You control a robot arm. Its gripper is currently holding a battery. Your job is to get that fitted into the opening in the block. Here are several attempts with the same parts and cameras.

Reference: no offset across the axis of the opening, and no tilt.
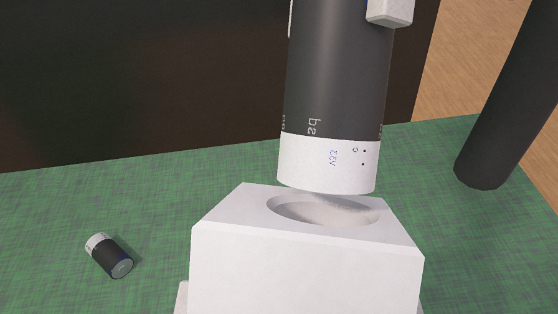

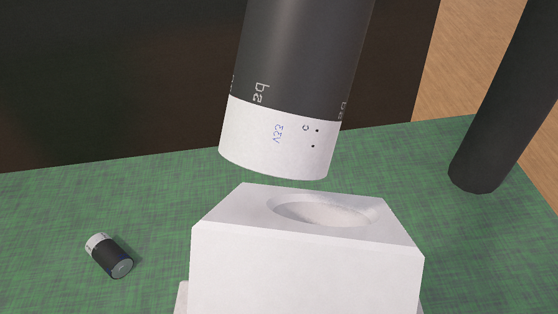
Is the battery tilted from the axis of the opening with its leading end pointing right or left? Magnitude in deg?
Left, 9°
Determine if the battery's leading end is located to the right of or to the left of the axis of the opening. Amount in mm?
Left, 13.5 mm

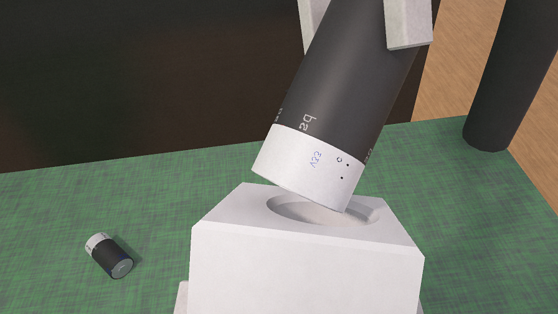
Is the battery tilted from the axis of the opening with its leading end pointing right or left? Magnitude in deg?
Left, 19°
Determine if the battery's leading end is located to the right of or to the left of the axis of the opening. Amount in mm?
Left, 7.1 mm

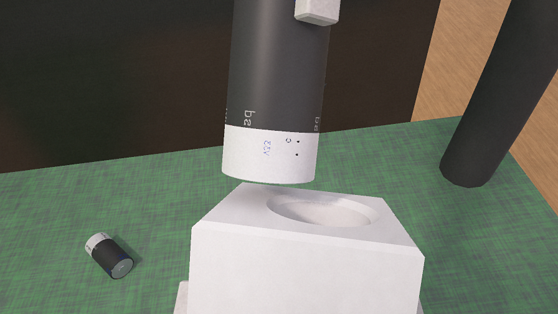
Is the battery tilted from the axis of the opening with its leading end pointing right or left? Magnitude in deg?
0°
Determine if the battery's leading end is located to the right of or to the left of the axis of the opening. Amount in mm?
Left, 15.7 mm

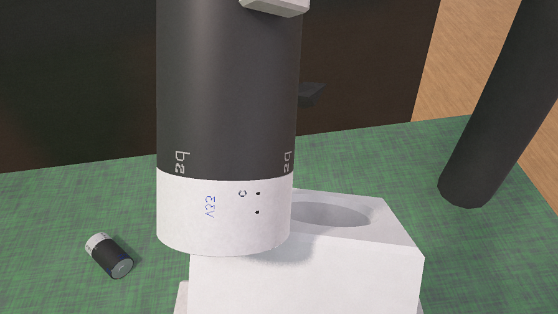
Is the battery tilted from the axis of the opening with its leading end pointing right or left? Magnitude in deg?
Right, 2°
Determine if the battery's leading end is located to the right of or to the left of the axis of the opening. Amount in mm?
Left, 21.9 mm

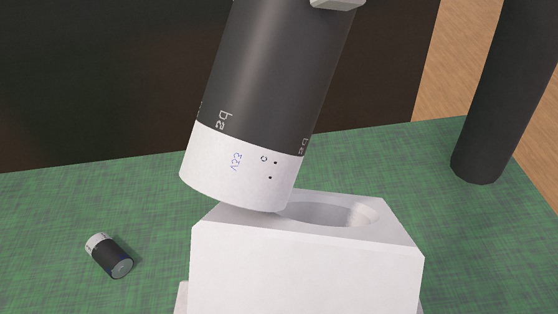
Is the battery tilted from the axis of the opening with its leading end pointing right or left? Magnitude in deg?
Left, 14°
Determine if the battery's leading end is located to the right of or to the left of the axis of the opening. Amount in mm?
Left, 22.8 mm

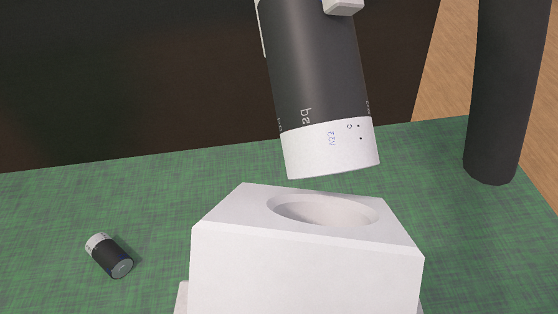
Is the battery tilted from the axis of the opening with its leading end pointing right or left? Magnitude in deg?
Right, 16°
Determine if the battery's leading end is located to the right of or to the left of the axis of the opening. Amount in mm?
Right, 2.0 mm

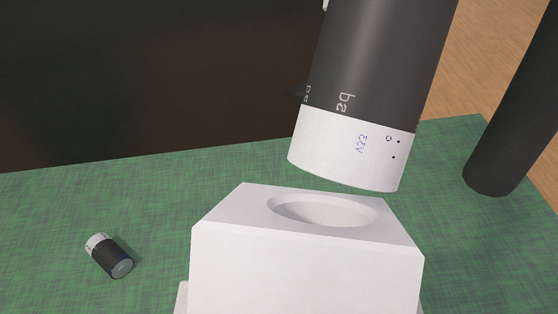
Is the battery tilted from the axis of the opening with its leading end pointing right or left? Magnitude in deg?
Left, 10°
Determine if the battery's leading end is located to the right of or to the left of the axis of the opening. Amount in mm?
Right, 3.6 mm
